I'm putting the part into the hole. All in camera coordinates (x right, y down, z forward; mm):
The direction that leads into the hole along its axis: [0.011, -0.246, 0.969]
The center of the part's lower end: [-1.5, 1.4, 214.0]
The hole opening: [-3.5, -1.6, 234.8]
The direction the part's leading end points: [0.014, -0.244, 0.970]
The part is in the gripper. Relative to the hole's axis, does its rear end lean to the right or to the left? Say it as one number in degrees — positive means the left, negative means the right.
0.2
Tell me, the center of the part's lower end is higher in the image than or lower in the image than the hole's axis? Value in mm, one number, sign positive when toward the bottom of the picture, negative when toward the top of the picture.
-2.2
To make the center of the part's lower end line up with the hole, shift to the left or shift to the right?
Left
